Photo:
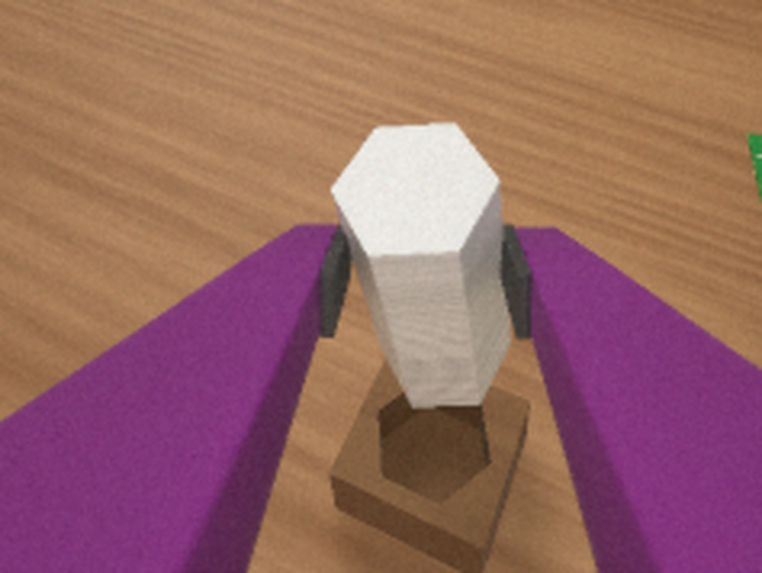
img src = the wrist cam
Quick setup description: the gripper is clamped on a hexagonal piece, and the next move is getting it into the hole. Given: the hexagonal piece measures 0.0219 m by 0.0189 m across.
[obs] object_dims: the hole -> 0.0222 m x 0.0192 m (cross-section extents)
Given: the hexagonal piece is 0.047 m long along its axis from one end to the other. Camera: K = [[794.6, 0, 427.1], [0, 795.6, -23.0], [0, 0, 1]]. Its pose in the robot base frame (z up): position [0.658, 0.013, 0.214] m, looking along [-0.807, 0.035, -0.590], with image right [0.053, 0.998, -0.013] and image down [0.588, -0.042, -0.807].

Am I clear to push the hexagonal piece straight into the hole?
Not yet. Swing the hexagonal piece's upper end 5° right and 6° farther from the camera, pivoting on its tip. Turn it 23° clockwise, as seen from its upper end. Move the hexagonal piece 2 mm left and 5 mm closer to the camera. Then slide it straight in.

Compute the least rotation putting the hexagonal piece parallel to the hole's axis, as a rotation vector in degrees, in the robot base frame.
[-5, -5, 0]

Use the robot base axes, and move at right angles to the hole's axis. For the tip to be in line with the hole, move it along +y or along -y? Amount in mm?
-y, 2 mm
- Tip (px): (445, 345)
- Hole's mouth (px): (433, 436)
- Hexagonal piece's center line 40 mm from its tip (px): (420, 216)
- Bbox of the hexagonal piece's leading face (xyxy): [384, 290, 507, 406]
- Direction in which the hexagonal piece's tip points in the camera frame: [0.10, 0.74, 0.66]
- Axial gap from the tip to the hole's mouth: 22 mm
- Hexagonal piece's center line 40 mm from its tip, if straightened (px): (445, 190)
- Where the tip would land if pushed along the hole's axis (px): (445, 409)
